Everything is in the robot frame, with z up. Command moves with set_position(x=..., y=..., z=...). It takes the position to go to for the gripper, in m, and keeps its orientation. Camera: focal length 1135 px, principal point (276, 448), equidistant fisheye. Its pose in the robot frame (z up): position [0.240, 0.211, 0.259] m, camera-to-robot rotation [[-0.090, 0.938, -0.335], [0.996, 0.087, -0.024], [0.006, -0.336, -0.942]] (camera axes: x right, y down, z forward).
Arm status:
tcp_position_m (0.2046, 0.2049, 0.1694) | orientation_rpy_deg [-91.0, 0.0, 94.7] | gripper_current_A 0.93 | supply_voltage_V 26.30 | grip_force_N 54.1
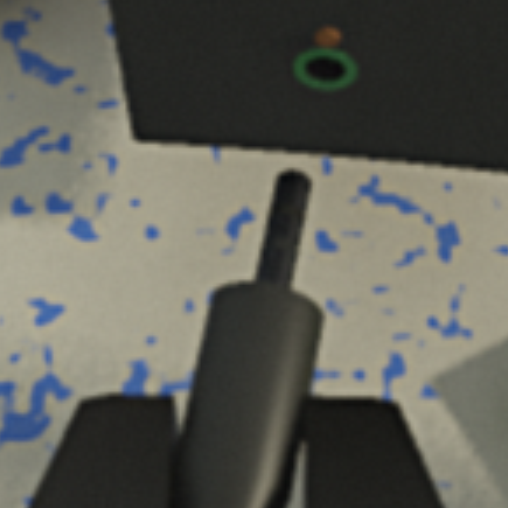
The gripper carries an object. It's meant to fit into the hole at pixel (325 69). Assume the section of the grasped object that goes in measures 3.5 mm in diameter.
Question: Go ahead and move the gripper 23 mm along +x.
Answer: set_position(x=0.2276, y=0.2049, z=0.1694)
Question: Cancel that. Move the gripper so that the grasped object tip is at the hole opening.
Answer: set_position(x=0.1976, y=0.2069, z=0.1770)
